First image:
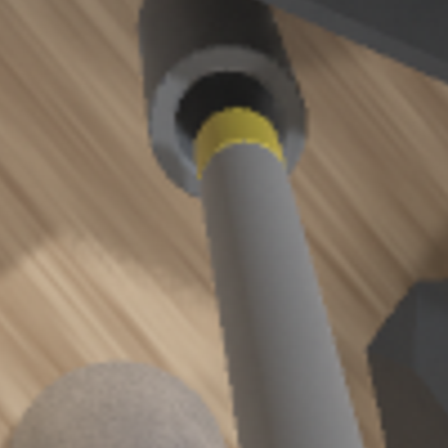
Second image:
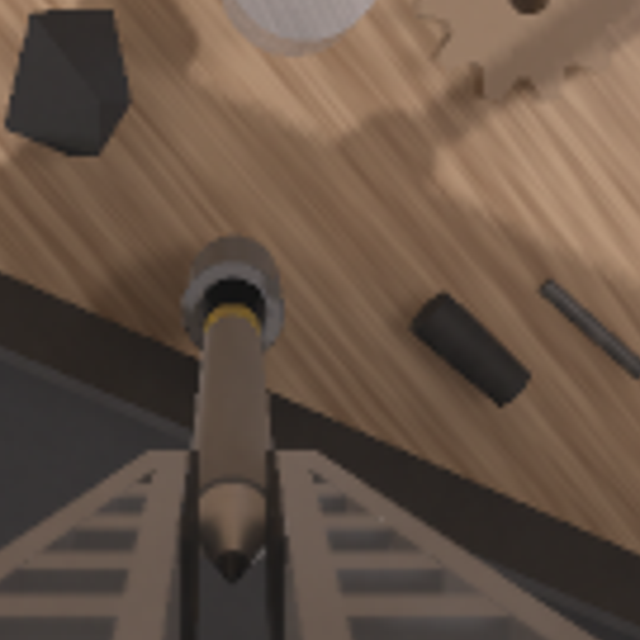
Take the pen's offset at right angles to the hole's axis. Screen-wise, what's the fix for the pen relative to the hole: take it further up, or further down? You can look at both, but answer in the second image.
Take it further up on the screen.
